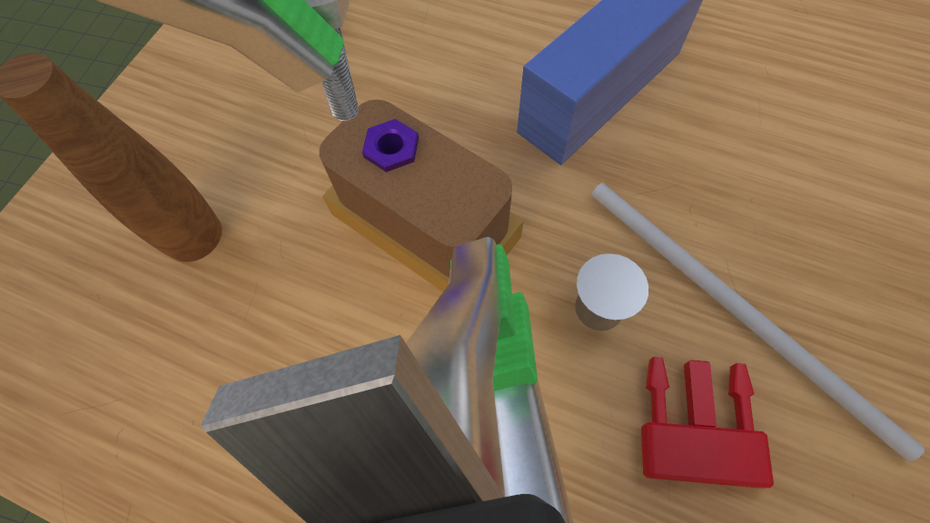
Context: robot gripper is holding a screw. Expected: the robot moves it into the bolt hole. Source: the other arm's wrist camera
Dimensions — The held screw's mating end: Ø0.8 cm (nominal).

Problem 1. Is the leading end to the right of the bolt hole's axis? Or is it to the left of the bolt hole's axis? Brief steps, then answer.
Leading end at [345, 111], bolt hole at [390, 141]
Gap along the axis ≈ 23.2 mm
Pushed straight in, it lands at [361, 158]
Its miss has a component of 32.2 px left
Scale that way ≈ 3.08 px/mm
Offset = 32.2 / 3.08 = 10.5 mm
So: left
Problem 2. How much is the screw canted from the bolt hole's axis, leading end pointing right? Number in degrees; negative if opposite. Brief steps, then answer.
Leading end at [345, 111]
30 mm back along its center line: [322, 26]
If it were straight, that would be at [316, 26]
The difference has a component of 6.1 px right
At about 4.31 px/mm, that's 6.1 / 4.31 = 1.4 mm
Its top leans asin(1.4 / 30) = 3° that way, so its leading end points left
So: -3
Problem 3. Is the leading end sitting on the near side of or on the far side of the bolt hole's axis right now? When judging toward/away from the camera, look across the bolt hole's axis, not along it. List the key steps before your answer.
Leading end at [345, 111], bolt hole at [390, 141]
Gap along the axis ≈ 23.2 mm
Pushed straight in, it lands at [361, 158]
Its miss has a component of 8.9 px to the near side
Scale that way ≈ 2.51 px/mm
Offset = 8.9 / 2.51 = 3.5 mm
So: near side
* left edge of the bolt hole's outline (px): [377, 145]
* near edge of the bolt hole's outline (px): [393, 151]
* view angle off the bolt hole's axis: 38°
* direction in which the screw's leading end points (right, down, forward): [-0.03, 0.41, 0.91]
